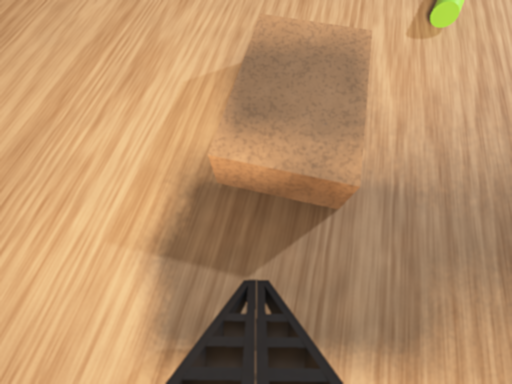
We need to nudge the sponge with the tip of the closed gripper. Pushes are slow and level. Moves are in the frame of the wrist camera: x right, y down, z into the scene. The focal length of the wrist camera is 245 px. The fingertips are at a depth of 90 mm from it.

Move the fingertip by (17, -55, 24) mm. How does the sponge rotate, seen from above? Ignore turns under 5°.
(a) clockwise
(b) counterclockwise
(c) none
c

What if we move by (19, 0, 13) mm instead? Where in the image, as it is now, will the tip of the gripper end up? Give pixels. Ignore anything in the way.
(300, 274)

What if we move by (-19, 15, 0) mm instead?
(204, 328)
